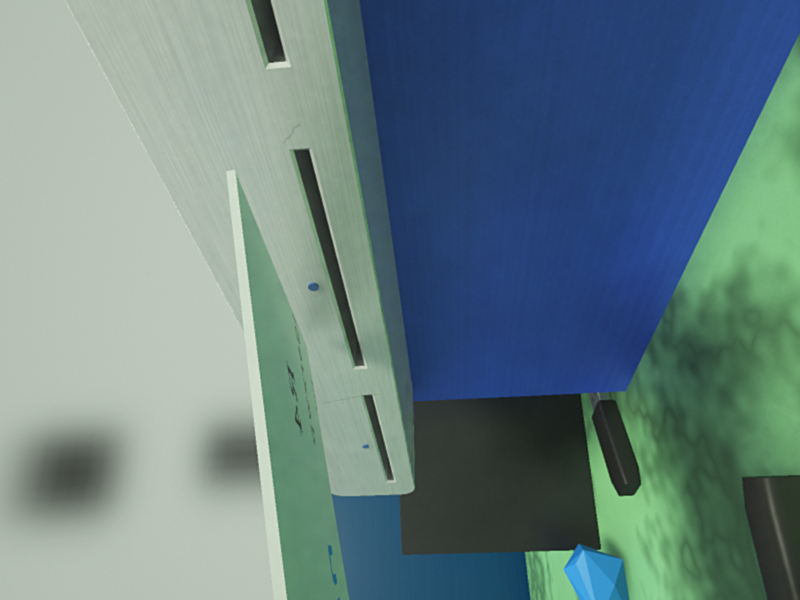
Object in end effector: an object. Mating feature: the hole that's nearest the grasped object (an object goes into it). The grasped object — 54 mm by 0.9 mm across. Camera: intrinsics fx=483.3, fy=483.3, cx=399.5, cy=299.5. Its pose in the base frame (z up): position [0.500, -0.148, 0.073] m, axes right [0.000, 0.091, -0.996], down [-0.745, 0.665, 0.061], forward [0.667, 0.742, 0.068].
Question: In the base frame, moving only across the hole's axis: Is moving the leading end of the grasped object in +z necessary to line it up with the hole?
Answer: No
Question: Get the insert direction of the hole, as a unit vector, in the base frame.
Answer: [1.00, 0.00, 0.00]
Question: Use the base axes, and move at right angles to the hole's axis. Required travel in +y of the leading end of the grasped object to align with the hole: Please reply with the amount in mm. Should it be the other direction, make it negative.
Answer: 10.9
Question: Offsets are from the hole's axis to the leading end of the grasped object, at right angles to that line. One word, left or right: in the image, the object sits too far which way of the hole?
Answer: left
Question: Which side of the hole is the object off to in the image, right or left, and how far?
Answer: Left, 9.5 mm
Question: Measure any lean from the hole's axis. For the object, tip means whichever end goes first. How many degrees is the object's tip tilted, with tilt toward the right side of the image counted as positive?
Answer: -17°
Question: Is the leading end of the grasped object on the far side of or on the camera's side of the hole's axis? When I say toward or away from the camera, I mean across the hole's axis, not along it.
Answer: Camera's side
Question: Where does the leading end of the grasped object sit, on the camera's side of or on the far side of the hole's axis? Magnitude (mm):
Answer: Camera's side, 8.3 mm
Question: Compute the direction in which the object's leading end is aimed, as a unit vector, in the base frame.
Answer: [0.93, -0.30, 0.21]
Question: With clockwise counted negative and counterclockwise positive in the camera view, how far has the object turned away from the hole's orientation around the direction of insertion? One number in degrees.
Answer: -5°
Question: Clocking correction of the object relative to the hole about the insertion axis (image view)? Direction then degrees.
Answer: CCW 5 deg
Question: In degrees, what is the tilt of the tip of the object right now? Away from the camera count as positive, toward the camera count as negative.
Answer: -13°
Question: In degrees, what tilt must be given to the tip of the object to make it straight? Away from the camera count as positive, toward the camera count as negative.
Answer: +13°
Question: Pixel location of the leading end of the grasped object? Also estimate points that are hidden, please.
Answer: (279, 285)
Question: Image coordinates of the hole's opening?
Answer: (337, 284)
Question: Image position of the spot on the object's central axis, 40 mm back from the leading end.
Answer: (322, 570)
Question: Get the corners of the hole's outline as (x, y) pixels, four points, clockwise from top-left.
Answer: (293, 153), (308, 151), (364, 367), (354, 368)
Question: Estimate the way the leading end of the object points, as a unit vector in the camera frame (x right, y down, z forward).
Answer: [-0.23, -0.88, 0.41]
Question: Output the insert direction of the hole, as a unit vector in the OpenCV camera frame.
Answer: [0.00, -0.74, 0.67]
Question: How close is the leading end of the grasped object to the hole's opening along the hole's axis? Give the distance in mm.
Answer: 10.1 mm
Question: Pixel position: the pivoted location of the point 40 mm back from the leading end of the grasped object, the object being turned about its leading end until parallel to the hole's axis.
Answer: (213, 573)
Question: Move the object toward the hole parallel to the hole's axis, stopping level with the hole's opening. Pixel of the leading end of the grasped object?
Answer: (289, 242)
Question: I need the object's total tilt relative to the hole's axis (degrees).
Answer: 21°
